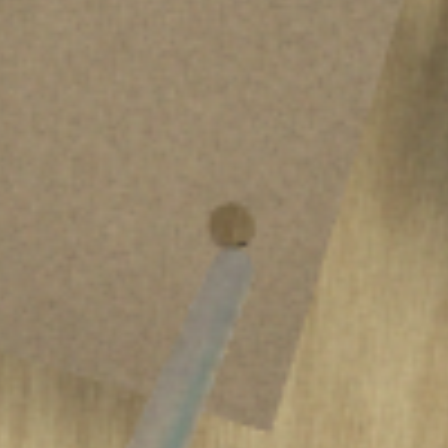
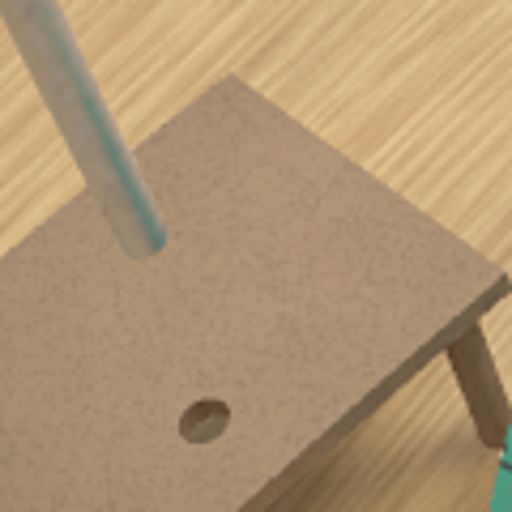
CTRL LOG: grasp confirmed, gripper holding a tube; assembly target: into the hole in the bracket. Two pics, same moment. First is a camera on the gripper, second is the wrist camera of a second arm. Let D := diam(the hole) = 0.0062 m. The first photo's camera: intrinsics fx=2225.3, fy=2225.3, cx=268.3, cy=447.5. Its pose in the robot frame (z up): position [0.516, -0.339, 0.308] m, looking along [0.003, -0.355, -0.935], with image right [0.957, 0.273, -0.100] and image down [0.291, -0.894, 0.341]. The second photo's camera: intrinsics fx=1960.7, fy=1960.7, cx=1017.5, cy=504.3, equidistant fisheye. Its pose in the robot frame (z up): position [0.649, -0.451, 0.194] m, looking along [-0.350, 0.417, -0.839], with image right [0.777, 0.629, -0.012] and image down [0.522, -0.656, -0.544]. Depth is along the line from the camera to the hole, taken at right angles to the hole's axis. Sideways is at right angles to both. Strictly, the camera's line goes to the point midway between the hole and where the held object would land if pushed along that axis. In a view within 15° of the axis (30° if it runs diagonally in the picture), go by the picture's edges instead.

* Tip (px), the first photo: [232, 270]
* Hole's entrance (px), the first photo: [231, 226]
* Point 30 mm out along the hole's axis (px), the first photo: [201, 290]
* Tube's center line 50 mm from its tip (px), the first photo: [173, 411]
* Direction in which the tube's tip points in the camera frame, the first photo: [0.10, -0.34, 0.94]
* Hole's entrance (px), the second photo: [204, 421]
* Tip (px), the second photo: [145, 239]
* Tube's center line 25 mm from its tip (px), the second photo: [54, 60]
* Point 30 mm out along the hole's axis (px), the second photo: [105, 245]
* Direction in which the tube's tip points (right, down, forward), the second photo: [0.01, 0.54, 0.84]
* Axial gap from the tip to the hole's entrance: 30 mm
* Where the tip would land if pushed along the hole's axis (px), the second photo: [239, 414]
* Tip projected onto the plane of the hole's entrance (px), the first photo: [258, 209]
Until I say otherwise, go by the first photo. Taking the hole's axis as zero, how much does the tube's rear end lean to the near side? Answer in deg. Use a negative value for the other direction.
0
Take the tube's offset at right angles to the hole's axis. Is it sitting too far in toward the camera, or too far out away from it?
Too far in toward the camera
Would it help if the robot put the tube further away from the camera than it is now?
Yes
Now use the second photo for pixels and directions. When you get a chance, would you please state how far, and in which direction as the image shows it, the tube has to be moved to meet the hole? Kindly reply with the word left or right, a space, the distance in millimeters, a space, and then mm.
left 4 mm
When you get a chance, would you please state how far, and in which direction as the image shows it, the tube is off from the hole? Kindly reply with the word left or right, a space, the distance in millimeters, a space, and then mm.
right 4 mm
